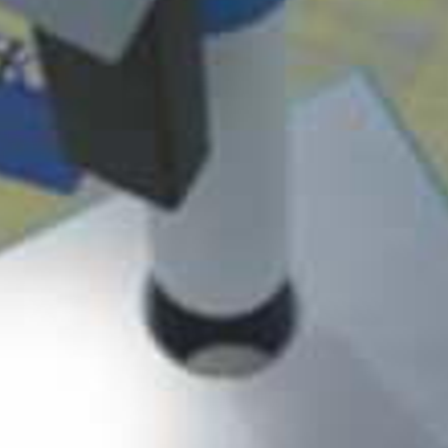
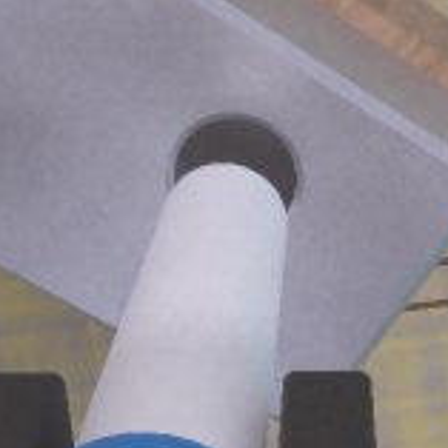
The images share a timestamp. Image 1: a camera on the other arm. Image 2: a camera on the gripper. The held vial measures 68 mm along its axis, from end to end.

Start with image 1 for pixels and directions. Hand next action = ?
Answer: It's lined up and straight, so guide it straight in.
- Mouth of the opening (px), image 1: (223, 302)
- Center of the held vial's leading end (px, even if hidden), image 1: (220, 253)
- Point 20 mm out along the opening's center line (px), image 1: (216, 217)
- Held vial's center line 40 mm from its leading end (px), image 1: (203, 39)
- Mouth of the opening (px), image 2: (234, 181)
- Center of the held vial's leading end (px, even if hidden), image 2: (226, 220)
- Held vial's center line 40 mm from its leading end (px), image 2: (180, 417)
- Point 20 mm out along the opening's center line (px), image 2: (219, 249)
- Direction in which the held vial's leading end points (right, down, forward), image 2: [0.01, -0.50, 0.87]
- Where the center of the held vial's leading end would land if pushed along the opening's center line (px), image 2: (234, 182)
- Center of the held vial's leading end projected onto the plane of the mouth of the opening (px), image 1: (224, 303)
